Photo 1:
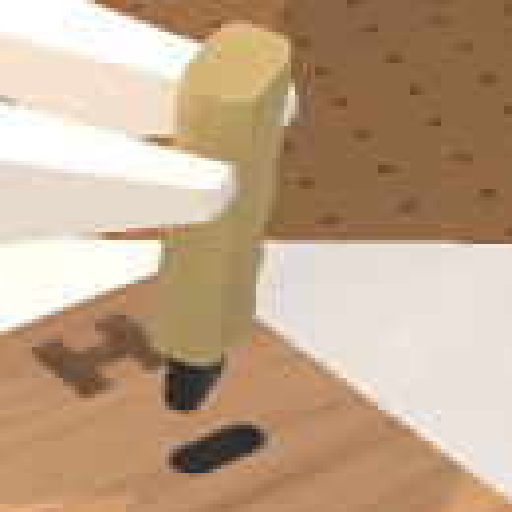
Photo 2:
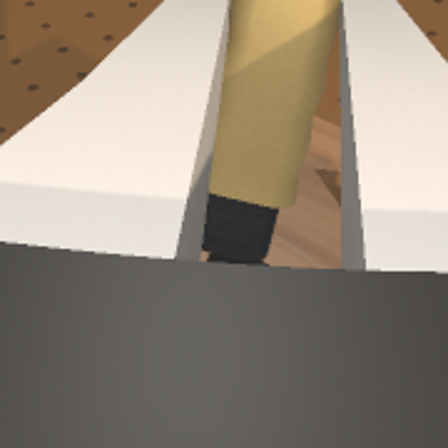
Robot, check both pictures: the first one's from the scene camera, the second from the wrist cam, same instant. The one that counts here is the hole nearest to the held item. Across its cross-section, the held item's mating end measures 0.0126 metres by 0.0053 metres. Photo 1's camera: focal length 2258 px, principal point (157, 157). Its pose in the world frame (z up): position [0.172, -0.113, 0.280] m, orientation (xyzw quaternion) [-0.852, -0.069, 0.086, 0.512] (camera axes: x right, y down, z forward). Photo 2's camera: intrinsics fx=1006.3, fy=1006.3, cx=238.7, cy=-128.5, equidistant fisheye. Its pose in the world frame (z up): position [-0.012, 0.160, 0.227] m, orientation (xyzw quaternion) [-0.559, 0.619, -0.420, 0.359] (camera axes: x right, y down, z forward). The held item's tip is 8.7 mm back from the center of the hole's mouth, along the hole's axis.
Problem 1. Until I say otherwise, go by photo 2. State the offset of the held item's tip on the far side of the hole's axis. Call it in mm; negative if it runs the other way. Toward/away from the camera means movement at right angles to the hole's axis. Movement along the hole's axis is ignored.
-4

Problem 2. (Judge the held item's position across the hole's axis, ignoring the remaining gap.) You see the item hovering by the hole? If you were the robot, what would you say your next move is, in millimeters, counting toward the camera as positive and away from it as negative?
-4 mm
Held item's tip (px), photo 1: (193, 383)

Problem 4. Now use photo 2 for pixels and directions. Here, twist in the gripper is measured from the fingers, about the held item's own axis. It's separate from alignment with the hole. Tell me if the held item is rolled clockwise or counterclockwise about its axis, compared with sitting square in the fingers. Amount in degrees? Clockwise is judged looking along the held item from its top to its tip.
Clockwise, 3°
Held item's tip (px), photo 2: (230, 249)

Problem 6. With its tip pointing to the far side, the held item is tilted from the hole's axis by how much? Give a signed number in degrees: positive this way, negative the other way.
-13

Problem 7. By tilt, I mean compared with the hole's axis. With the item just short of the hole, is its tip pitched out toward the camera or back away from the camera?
Out toward the camera
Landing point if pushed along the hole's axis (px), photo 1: (198, 434)
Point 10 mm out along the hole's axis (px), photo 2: (246, 229)
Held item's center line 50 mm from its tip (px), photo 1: (231, 110)
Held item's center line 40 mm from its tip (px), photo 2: (281, 31)

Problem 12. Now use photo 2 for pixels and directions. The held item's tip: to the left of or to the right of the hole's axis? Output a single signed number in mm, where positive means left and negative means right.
3
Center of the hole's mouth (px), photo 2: (244, 269)
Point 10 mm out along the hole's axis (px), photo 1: (213, 388)

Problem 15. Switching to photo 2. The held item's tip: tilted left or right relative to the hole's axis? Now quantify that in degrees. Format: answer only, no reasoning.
Left, 10°

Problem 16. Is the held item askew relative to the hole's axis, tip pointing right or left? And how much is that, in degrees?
Left, 10°

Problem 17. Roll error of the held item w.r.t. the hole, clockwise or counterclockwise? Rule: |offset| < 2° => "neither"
Counterclockwise

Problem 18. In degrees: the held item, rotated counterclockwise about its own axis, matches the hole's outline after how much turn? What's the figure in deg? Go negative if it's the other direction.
-31
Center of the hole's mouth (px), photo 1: (217, 448)
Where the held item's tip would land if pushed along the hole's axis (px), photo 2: (229, 284)

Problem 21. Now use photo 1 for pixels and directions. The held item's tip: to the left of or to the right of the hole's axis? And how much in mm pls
Left, 3 mm

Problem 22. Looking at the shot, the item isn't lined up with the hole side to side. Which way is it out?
Left
